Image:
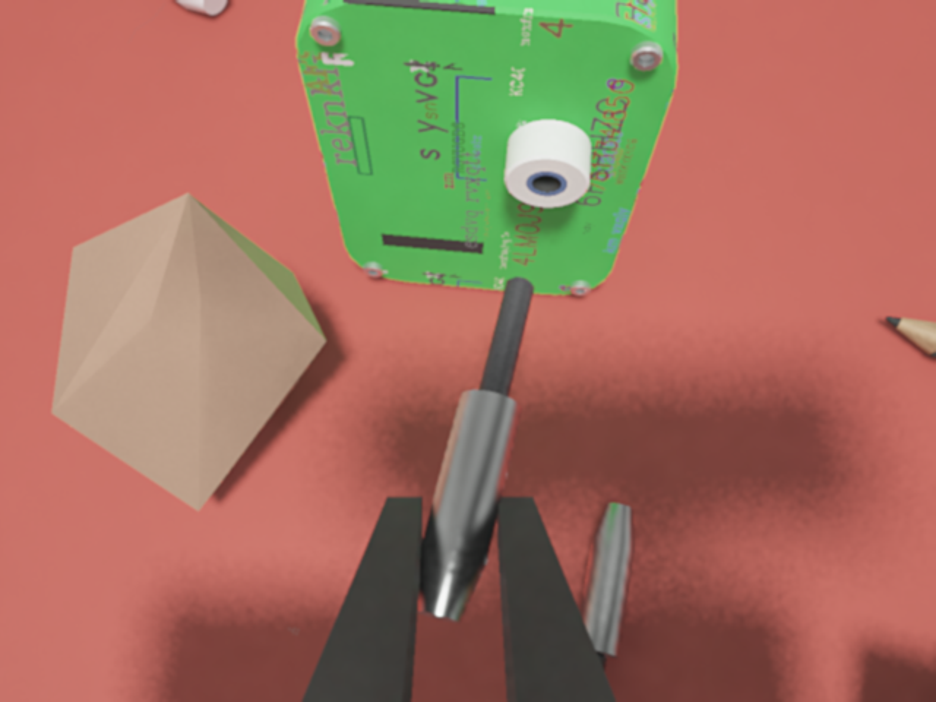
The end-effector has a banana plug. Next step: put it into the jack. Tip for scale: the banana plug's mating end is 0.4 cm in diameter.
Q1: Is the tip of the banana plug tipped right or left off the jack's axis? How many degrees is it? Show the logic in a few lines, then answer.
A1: Tip at [521, 282]
30 mm back along its center line: [468, 494]
If it were straight, that would be at [503, 500]
The difference has a component of 35.4 px left
At about 8.35 px/mm, that's 35.4 / 8.35 = 4.2 mm
Its back end leans asin(4.2 / 30) = 8° that way, so its tip points right
Final answer: 8 degrees right
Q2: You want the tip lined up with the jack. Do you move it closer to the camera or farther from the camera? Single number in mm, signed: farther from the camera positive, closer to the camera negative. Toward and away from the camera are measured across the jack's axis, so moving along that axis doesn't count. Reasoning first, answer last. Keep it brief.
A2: Tip at [521, 282], jack at [546, 183]
Gap along the axis ≈ 23.0 mm
Pushed straight in, it lands at [532, 145]
Its miss has a component of 37.0 px closer to the camera
Scale that way ≈ 4.11 px/mm
Offset = 37.0 / 4.11 = 9.0 mm
Final answer: 9.0
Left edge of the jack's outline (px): [531, 183]
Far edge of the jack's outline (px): [545, 192]
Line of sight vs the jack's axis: 54 degrees
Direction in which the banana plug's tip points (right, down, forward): [0.24, -0.88, 0.40]
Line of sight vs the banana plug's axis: 61 degrees
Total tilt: 8 degrees
